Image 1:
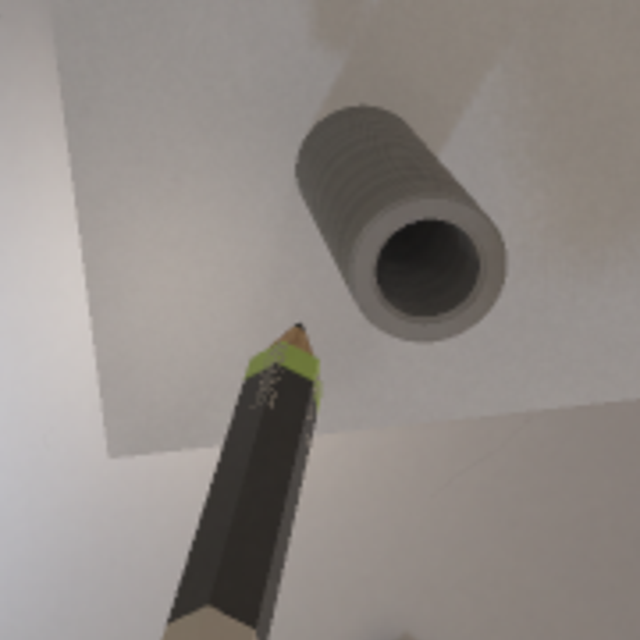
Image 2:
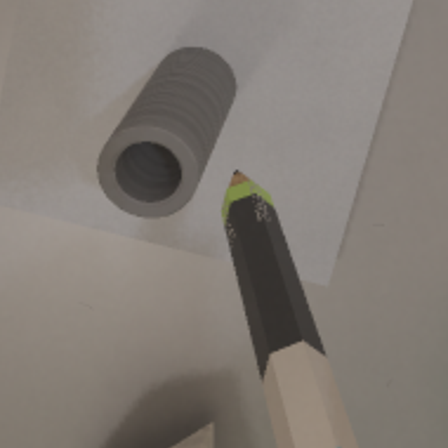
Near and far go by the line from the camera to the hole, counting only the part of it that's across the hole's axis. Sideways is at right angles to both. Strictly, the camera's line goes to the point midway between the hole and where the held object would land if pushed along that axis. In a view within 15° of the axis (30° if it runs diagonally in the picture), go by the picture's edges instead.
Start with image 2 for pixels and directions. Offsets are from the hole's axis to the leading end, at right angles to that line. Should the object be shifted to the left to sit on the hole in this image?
Yes

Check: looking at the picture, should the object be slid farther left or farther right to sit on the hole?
Farther left

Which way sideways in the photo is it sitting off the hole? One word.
right

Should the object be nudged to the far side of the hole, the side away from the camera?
Yes

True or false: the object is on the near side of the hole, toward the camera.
True

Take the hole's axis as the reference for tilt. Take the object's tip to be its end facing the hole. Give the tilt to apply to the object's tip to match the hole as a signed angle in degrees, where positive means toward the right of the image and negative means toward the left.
+15°
